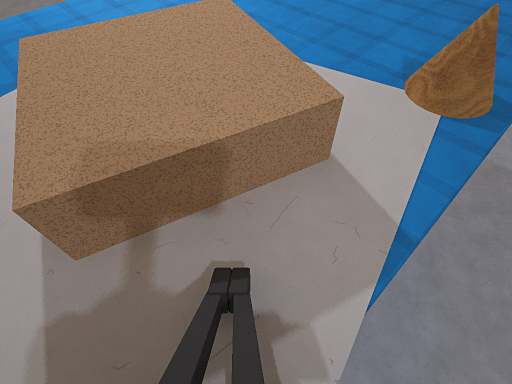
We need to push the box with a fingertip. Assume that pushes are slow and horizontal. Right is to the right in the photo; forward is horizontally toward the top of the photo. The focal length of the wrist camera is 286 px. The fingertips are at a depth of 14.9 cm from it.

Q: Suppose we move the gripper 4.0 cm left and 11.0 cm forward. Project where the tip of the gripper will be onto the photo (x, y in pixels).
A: (187, 136)

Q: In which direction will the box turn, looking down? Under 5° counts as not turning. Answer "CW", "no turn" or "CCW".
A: no turn
